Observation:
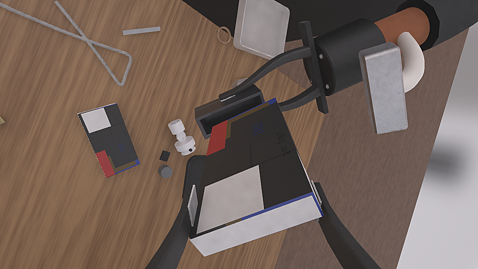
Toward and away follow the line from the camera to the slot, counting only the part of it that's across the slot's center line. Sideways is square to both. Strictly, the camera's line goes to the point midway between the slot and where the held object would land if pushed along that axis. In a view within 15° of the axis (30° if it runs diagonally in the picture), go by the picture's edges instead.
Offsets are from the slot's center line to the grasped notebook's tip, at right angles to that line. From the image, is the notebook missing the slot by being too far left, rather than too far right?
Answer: No
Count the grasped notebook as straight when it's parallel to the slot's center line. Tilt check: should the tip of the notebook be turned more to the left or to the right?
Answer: left
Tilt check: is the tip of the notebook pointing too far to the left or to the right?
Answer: right
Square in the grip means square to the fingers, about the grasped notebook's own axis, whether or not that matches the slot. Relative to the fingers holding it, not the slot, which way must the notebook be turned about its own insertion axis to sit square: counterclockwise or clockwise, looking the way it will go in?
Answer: Clockwise
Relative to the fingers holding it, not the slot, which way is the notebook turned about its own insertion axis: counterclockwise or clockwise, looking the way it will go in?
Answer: Counterclockwise
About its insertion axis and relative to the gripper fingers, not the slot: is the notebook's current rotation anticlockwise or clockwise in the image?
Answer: anticlockwise
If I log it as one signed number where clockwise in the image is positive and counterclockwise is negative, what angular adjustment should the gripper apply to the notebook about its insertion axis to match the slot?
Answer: 6.5°
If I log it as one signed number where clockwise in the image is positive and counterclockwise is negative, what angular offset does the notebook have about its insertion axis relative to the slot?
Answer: -6.5°
